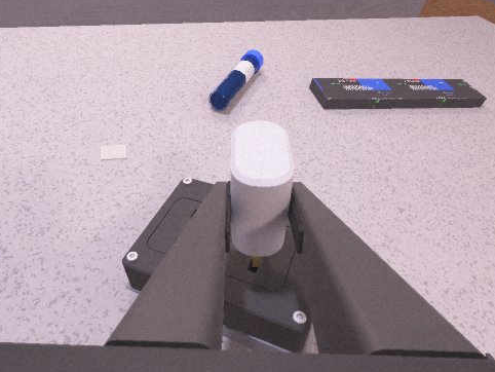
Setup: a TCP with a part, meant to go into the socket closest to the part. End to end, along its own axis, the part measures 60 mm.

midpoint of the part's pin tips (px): (255, 243)
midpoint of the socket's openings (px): (260, 249)
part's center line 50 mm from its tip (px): (259, 166)
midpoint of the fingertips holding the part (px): (257, 190)
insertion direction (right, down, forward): [0.04, 0.74, 0.67]
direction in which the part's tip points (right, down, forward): [0.04, 0.74, 0.67]
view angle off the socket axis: 37 deg
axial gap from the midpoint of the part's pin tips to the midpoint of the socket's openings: 11 mm
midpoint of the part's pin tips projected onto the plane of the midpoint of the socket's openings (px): (254, 256)
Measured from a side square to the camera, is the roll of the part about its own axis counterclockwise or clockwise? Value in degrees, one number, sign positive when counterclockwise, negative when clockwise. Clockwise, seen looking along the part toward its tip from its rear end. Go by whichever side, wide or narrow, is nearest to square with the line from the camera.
5
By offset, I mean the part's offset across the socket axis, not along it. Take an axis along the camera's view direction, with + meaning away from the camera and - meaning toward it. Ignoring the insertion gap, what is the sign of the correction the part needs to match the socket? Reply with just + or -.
+
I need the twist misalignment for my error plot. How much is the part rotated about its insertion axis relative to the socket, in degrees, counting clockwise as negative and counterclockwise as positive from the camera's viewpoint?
21°
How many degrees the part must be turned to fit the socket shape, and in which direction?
21° clockwise
